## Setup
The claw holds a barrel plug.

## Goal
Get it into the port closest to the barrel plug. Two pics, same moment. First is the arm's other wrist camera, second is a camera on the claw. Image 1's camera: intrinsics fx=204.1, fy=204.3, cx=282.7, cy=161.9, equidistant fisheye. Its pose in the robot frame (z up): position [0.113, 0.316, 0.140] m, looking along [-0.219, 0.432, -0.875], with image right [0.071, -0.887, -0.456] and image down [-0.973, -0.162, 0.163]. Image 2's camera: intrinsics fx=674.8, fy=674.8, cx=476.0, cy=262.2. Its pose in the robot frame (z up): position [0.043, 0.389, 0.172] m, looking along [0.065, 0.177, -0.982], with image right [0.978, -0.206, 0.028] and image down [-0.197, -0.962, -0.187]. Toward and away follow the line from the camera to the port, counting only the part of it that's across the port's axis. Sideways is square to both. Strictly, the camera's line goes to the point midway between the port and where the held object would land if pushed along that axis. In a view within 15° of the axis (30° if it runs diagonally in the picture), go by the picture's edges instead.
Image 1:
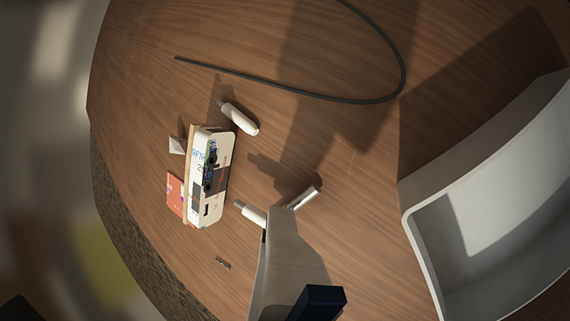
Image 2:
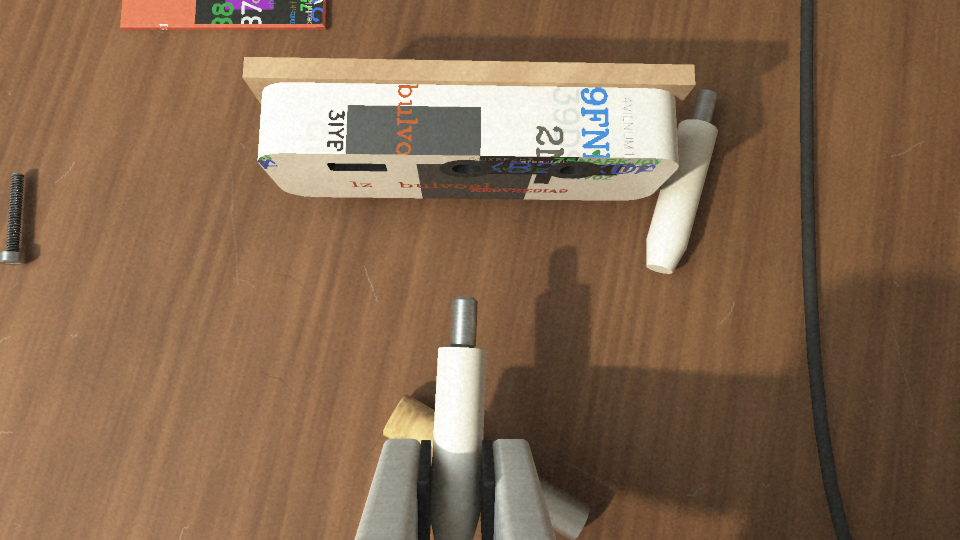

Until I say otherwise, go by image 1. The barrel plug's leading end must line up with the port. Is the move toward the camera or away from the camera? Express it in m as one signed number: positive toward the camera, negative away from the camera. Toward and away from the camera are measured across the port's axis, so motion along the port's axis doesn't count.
0.002
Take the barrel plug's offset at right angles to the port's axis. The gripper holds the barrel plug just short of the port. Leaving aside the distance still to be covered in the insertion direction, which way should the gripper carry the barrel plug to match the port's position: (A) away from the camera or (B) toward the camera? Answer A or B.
B
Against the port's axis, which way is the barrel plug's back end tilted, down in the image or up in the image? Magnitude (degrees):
2° down
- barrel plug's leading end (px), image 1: x=235, y=201
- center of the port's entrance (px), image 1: x=208, y=186
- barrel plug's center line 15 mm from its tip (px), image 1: x=250, y=211
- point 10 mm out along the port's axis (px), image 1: x=216, y=192
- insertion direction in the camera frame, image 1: [-0.85, -0.36, 0.38]
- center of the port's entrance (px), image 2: x=466, y=168
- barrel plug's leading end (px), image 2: x=465, y=297
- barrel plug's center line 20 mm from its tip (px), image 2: x=460, y=392
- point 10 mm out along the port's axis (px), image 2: x=465, y=213
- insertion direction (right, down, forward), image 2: [0.00, -0.98, 0.19]
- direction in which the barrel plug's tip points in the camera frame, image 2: [0.04, -0.98, 0.20]
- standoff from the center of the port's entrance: 0.028 m
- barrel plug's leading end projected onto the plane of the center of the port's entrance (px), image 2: x=466, y=172
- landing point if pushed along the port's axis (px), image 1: x=210, y=186
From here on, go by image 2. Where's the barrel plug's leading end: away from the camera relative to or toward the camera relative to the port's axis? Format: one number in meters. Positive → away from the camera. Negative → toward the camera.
0.003
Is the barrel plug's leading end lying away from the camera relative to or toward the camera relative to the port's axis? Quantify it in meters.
0.003 m away
